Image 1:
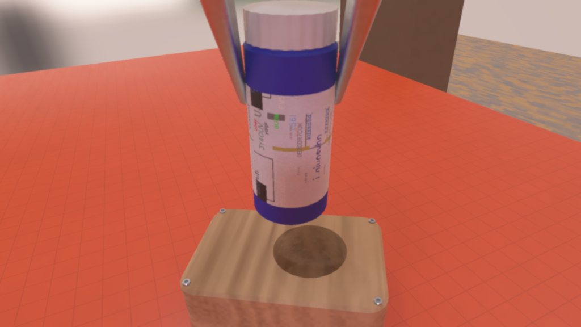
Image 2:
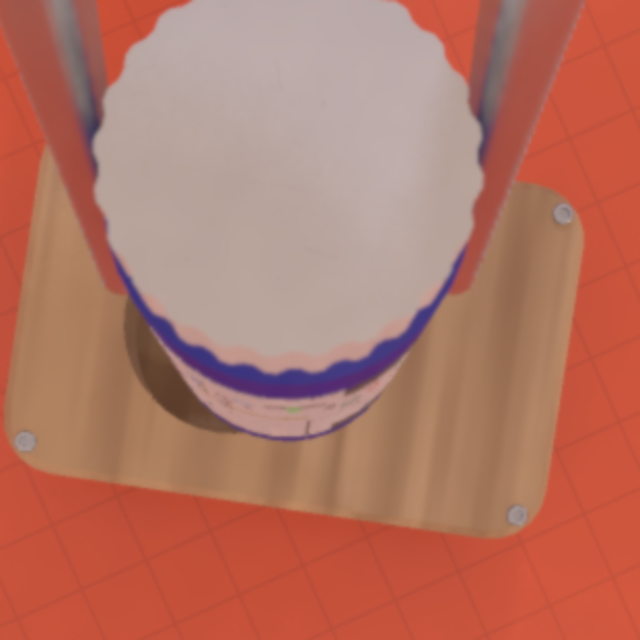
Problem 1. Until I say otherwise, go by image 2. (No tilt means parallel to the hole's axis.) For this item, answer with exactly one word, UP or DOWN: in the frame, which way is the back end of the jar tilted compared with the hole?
UP
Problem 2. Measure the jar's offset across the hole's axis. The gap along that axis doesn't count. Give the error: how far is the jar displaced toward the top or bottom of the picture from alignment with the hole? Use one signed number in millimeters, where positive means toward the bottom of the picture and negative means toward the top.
+4.2 mm
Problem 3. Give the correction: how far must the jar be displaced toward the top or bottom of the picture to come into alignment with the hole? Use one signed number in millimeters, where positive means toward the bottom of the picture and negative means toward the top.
-4.2 mm
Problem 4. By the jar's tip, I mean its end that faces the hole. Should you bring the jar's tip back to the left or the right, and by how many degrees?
The left, 2°
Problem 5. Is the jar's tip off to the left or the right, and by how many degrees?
The right, 2°
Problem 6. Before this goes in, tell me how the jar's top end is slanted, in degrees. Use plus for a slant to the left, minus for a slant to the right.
+2°
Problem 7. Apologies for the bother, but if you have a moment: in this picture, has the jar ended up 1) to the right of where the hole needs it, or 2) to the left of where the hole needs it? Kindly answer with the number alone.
1
